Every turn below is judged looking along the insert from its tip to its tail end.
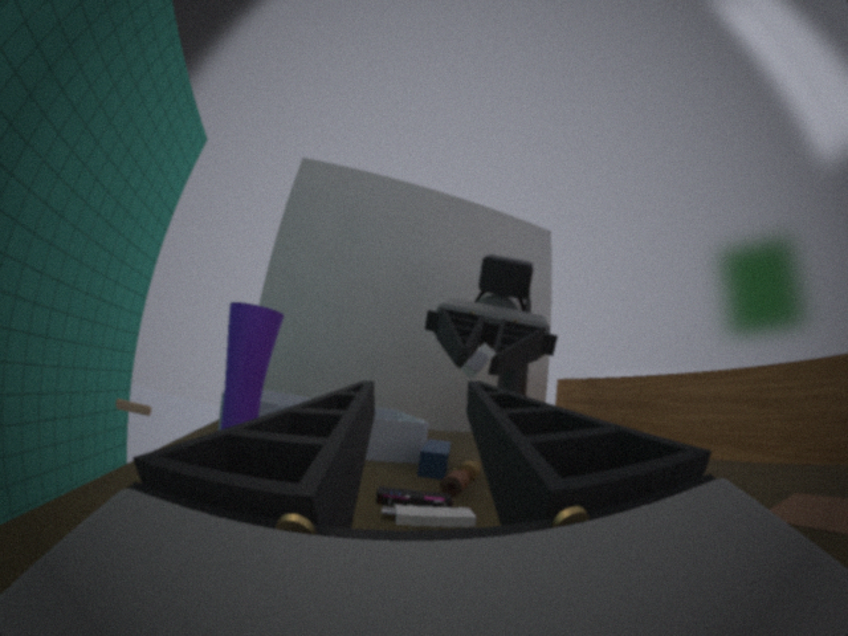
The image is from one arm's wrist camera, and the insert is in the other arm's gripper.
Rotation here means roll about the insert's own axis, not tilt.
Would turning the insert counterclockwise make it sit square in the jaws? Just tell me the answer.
yes
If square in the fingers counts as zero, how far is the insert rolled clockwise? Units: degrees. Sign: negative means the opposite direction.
31
